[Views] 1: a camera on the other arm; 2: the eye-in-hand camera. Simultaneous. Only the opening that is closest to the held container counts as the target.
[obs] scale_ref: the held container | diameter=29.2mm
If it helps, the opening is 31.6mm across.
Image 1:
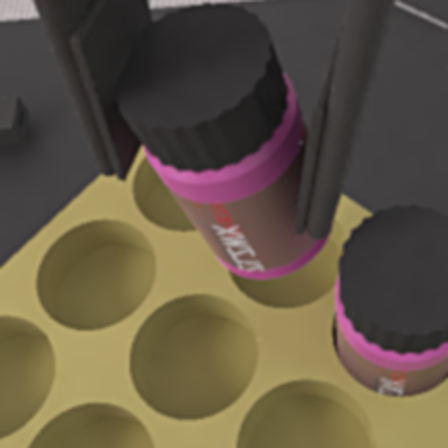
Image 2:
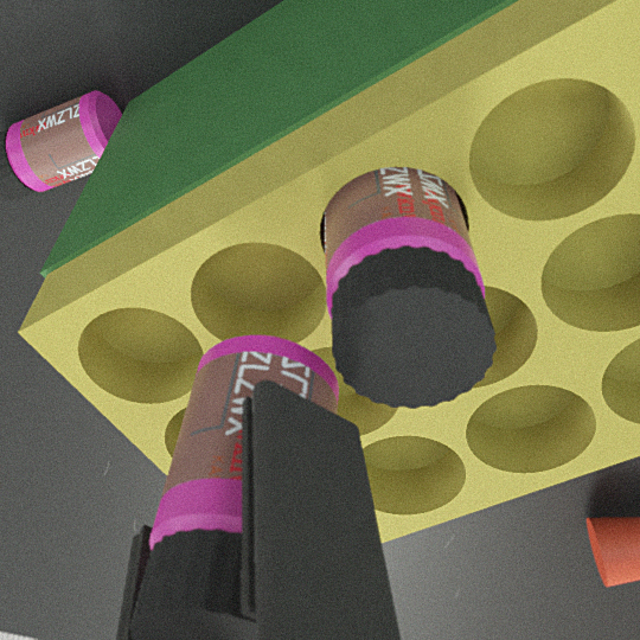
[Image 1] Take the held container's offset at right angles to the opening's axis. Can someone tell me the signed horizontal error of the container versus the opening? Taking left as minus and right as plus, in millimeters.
-2 mm
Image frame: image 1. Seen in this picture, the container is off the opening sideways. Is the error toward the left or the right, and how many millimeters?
Toward the left, 2 mm
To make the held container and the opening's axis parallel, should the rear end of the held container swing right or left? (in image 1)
Right
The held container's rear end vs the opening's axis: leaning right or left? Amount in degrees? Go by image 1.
Left, 8.9 degrees
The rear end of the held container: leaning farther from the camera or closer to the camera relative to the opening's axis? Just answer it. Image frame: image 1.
Farther
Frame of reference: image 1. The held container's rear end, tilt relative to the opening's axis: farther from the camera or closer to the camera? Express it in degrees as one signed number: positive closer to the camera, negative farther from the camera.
-4.9
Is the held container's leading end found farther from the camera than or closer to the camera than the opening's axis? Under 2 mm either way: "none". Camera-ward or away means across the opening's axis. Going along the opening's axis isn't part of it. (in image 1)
Closer
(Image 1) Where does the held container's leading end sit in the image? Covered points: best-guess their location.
[273, 225]
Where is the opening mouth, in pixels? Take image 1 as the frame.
[286, 251]
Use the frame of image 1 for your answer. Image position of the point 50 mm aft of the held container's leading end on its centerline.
[195, 73]
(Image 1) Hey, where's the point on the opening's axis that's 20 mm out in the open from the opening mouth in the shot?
[279, 213]
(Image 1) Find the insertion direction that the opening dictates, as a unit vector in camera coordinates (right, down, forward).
[0.07, 0.46, 0.88]
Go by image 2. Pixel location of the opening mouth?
[258, 299]
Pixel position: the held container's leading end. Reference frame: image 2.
[269, 375]
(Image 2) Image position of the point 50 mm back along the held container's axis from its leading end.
[220, 630]
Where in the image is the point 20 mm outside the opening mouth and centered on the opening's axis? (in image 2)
[252, 359]
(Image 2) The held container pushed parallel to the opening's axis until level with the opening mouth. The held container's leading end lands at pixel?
[273, 308]
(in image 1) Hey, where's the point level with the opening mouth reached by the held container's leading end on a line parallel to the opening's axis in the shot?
[281, 265]
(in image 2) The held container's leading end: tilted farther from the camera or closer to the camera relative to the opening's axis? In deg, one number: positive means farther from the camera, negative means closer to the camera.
-8.7
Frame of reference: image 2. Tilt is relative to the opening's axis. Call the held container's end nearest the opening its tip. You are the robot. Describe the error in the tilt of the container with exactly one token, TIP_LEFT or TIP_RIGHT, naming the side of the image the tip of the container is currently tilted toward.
TIP_RIGHT
